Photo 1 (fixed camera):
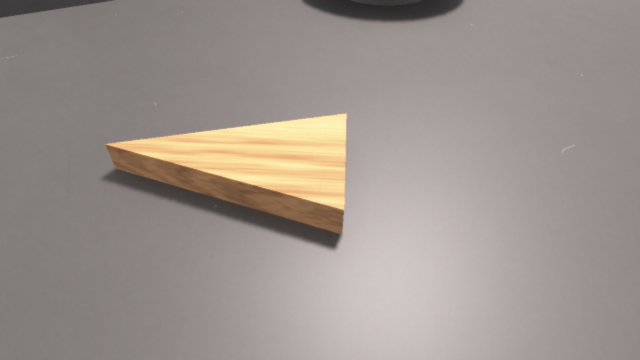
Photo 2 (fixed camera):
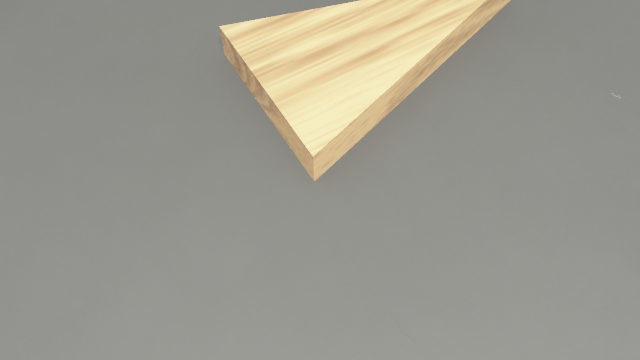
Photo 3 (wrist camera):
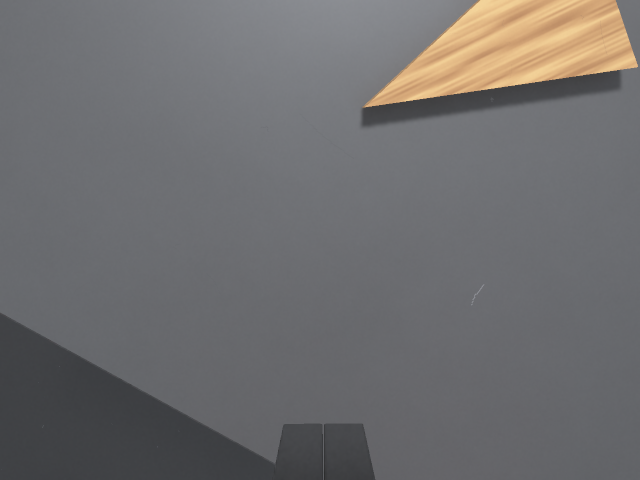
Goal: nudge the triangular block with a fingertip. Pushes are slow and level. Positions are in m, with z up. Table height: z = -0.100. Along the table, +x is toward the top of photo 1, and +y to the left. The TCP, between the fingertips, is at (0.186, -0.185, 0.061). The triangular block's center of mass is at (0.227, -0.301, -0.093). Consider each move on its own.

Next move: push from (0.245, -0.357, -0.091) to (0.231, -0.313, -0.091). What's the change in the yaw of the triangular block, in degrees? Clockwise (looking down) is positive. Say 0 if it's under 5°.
0

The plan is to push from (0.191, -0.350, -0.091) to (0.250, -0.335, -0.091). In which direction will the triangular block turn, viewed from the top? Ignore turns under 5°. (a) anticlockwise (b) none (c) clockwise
a

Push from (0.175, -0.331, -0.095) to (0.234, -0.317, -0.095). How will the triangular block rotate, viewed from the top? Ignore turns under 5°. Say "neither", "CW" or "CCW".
CCW

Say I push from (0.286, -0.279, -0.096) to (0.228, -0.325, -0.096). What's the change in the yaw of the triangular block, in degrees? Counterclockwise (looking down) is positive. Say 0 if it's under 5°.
-40

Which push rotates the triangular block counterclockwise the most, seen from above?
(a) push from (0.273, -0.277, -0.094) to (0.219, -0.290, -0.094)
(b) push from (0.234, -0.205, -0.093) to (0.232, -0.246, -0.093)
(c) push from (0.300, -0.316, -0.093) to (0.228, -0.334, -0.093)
(a)

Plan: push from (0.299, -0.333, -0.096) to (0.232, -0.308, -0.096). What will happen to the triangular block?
It slides, and turns clockwise by about 30° (seen from above).

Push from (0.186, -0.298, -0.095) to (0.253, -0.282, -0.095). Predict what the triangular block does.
It slides, and turns clockwise by about 30° (seen from above).

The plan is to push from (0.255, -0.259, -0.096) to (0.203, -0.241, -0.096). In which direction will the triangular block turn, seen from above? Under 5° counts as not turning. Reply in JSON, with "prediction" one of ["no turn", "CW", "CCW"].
{"prediction": "CCW"}

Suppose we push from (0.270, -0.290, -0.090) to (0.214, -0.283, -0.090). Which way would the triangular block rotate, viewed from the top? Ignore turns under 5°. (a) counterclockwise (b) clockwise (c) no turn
a
